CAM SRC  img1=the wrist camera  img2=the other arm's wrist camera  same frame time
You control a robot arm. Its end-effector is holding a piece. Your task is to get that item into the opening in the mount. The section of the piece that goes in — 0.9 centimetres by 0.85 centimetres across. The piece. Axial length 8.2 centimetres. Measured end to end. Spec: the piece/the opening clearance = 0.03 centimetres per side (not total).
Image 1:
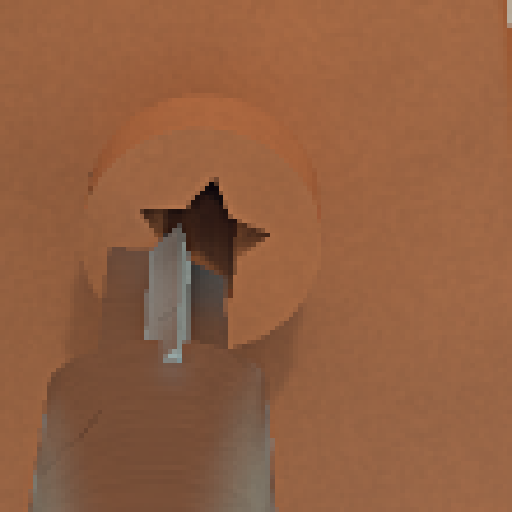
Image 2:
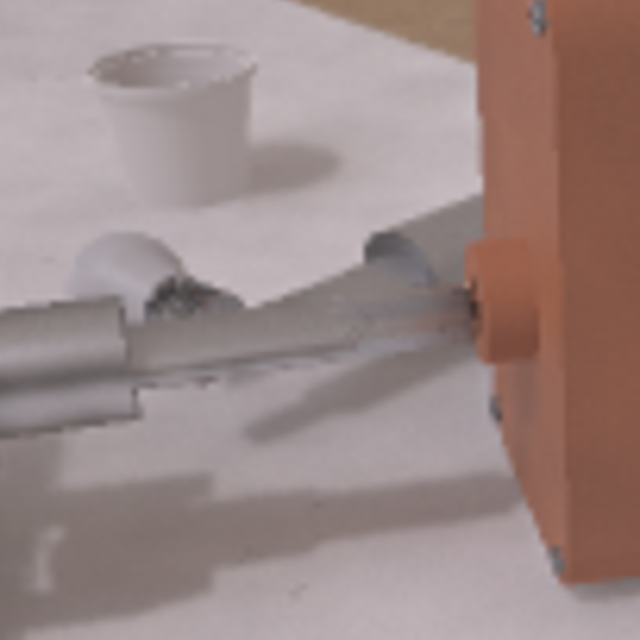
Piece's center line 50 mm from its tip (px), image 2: (119, 358)
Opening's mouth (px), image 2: (475, 303)
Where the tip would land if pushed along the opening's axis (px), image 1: (162, 275)
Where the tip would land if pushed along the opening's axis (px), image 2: (472, 310)
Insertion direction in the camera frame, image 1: [-0.01, -0.30, 0.95]
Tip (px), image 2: (469, 310)
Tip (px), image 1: (162, 278)
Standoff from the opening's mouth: 0.6 mm
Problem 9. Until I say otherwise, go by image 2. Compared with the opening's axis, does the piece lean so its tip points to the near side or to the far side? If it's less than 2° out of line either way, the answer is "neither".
neither
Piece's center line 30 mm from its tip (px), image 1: (152, 490)
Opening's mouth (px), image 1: (201, 241)
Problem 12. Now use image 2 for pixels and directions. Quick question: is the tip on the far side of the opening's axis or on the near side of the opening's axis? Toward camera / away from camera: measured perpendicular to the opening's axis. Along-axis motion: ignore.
Far side
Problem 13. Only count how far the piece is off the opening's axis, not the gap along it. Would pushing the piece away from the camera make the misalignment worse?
Yes
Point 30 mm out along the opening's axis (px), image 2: (265, 327)
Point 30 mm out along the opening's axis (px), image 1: (186, 441)
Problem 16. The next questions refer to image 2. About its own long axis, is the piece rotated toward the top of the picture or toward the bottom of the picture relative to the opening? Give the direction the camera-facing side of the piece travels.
Down
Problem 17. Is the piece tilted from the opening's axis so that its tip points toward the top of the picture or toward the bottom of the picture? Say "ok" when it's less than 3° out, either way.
ok
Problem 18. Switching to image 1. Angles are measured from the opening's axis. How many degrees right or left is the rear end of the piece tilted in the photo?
2° right.
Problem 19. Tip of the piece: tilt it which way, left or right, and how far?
2° to the right
